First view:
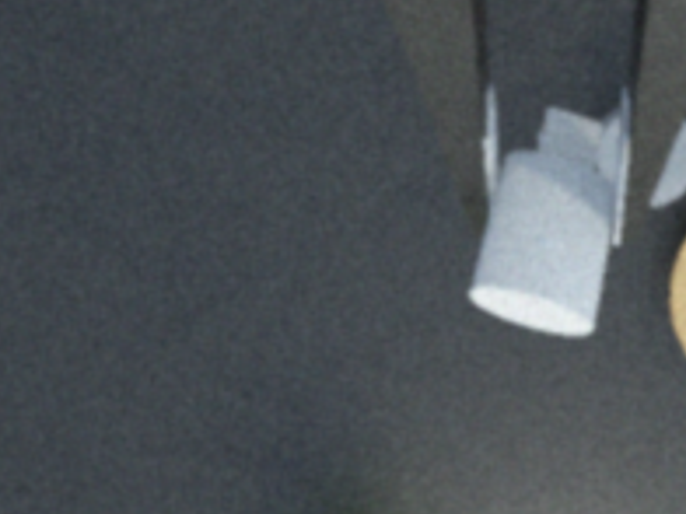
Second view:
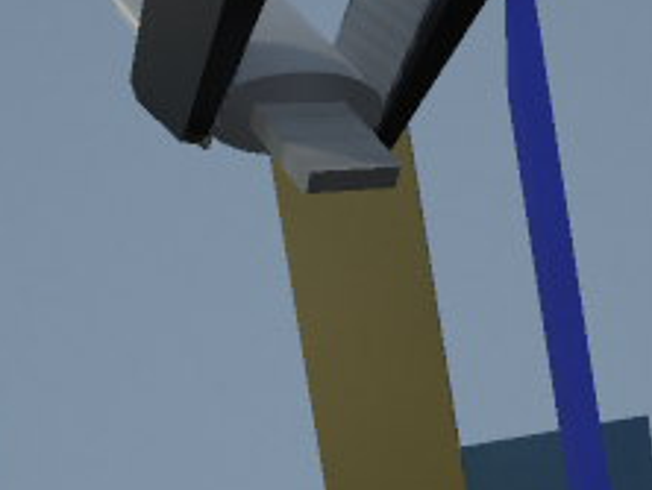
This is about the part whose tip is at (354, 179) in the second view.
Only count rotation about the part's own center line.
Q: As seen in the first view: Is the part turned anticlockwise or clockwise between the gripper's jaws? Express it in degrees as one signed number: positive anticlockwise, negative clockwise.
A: -16
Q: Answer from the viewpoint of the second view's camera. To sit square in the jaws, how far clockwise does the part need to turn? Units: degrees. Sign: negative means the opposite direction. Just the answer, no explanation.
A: +16
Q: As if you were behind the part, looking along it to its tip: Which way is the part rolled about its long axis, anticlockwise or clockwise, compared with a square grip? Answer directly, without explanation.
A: Clockwise
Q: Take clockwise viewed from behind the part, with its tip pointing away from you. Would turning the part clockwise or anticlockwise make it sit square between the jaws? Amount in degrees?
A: 16° anticlockwise
